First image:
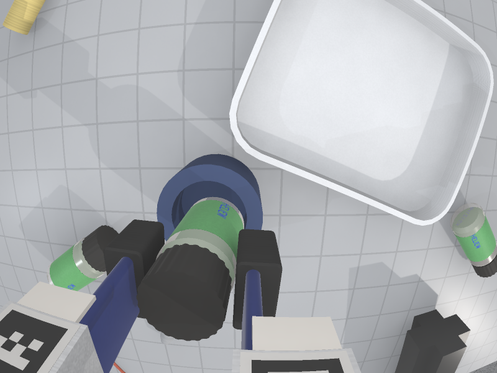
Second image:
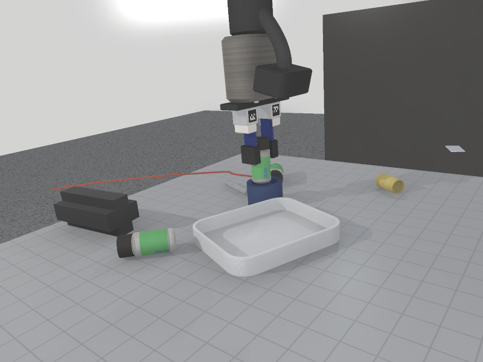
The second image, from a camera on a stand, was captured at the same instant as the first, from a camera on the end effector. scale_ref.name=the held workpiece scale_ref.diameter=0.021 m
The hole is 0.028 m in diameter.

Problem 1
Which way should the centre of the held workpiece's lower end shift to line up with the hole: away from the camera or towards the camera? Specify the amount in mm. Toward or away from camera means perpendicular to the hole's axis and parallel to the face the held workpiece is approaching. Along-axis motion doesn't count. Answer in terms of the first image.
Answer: towards, 0.5 mm
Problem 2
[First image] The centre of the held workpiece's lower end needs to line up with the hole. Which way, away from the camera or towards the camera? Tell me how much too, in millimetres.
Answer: towards, 0.5 mm
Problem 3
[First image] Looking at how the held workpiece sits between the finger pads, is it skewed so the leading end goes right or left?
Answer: right
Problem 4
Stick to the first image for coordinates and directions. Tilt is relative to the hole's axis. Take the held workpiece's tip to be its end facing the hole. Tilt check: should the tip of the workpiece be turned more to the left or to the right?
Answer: left
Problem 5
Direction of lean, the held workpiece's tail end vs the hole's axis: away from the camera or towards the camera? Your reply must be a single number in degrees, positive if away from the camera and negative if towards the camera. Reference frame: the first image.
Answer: 2
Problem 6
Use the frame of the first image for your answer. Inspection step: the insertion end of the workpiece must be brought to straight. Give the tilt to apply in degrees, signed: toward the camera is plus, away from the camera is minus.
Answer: -2°
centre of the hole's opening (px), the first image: [208, 218]
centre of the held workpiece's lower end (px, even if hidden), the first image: [215, 222]
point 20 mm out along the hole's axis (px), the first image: [199, 241]
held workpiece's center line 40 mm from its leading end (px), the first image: [188, 286]
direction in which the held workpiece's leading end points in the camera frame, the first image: [0.06, -0.27, 0.96]
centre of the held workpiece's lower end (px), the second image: [261, 181]
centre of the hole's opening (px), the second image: [264, 181]
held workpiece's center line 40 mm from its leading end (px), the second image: [259, 145]
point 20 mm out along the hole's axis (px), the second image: [263, 164]
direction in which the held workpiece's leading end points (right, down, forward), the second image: [0.06, 0.97, 0.25]
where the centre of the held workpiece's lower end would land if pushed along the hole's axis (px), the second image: [261, 182]
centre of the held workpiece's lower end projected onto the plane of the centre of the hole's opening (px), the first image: [216, 222]
